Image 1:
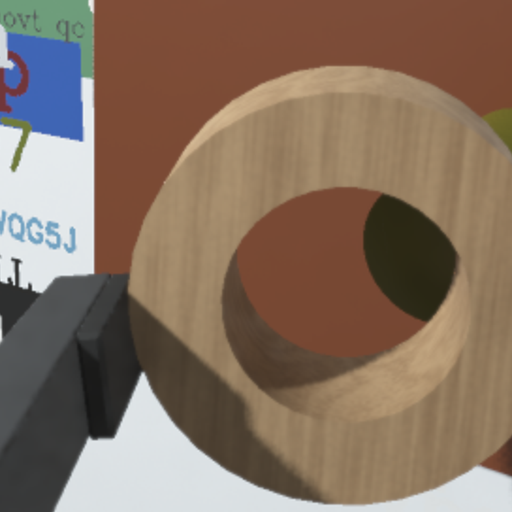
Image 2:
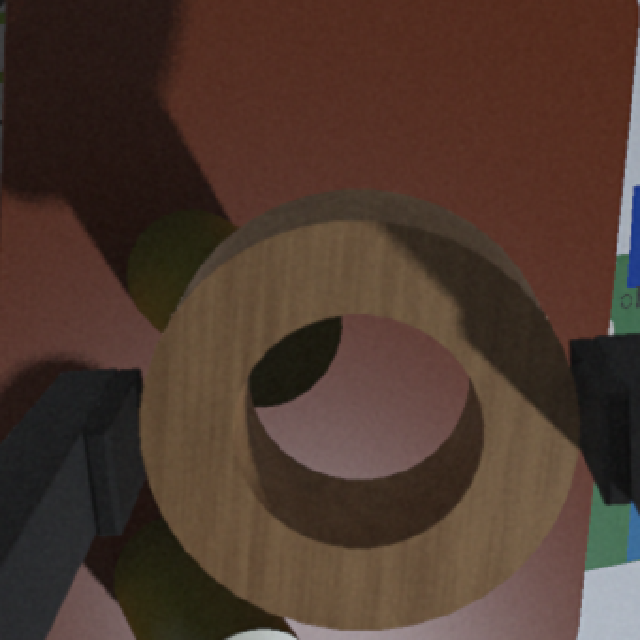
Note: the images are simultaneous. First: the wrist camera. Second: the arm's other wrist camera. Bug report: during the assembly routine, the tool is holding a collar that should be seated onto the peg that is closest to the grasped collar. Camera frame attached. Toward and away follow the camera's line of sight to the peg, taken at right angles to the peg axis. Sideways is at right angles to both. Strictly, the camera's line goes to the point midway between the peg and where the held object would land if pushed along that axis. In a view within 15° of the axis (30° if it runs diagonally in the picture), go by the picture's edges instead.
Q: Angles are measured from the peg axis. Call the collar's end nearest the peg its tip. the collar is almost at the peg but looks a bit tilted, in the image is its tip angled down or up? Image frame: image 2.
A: its tip is angled up.
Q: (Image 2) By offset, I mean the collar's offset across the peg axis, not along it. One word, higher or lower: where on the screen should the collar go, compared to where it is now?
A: higher
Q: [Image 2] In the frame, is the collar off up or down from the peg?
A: down
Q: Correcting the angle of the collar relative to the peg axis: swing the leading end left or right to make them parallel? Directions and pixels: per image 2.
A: Left
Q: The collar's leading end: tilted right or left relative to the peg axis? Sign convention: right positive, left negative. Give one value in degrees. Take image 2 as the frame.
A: +25
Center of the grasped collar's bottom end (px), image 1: [346, 254]
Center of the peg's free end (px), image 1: [433, 252]
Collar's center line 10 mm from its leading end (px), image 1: [345, 287]
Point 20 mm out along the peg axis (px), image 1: [366, 318]
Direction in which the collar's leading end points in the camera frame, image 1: [0.03, -0.21, 0.98]
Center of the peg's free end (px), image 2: [270, 331]
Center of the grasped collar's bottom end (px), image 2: [358, 377]
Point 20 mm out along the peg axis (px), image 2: [337, 380]
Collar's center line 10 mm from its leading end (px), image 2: [358, 412]
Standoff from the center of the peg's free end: 11.8 mm
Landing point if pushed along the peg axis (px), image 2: [318, 349]
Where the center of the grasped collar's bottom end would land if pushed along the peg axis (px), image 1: [386, 221]
